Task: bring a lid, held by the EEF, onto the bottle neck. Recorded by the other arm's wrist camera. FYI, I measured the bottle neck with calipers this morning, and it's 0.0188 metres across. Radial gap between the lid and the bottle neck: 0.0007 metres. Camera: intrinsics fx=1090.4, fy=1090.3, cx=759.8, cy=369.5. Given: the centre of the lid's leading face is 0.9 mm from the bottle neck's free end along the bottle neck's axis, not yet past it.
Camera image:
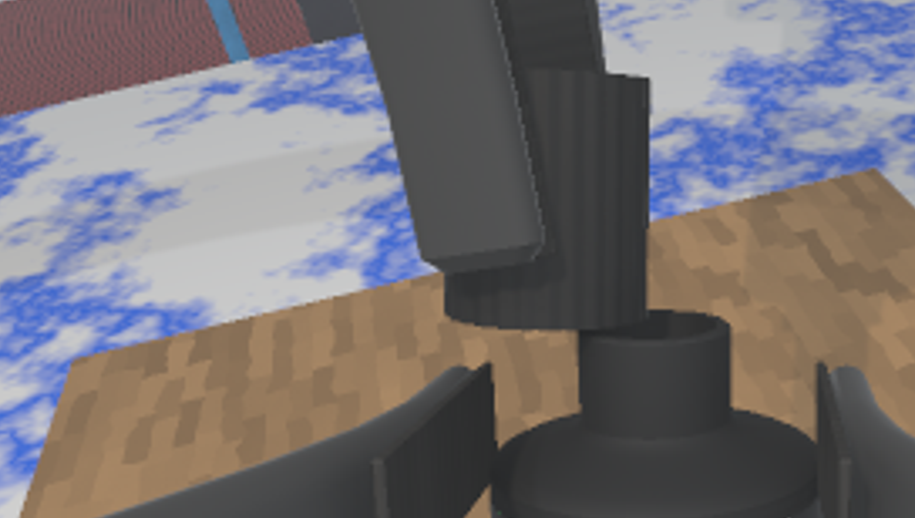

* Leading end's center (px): (547, 313)
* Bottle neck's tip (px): (654, 324)
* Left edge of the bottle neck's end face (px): (576, 327)
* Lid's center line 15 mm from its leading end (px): (547, 191)
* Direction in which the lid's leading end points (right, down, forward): [-0.04, 0.98, 0.20]
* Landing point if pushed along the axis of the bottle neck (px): (548, 321)
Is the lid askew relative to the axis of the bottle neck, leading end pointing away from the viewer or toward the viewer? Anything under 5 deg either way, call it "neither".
neither
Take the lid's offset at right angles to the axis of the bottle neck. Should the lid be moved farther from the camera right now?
No
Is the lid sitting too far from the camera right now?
Yes
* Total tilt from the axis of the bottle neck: 4 deg
